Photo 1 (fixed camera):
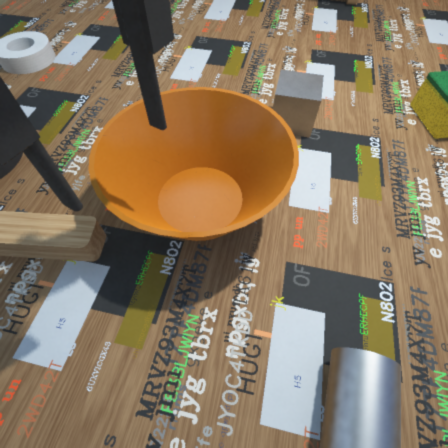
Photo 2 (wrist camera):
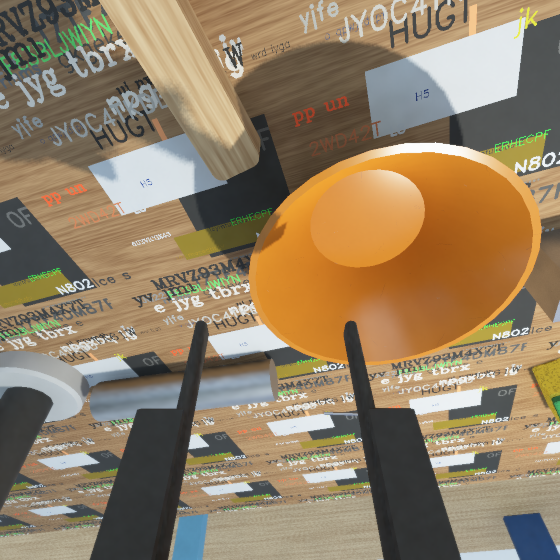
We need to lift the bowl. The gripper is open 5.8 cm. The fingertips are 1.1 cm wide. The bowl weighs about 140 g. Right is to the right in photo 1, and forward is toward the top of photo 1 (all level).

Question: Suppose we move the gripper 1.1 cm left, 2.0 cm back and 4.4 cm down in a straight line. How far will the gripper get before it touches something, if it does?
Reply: All the way
